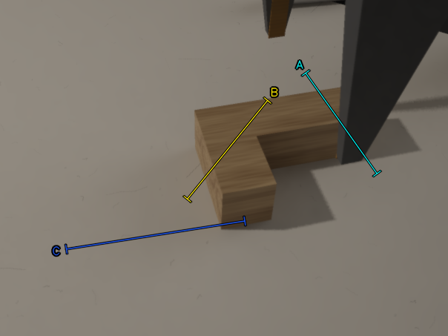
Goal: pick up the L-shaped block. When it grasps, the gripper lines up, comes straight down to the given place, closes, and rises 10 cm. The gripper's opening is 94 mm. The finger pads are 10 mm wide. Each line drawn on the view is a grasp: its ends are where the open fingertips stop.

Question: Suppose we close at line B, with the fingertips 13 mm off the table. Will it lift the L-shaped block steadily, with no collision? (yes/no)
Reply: no
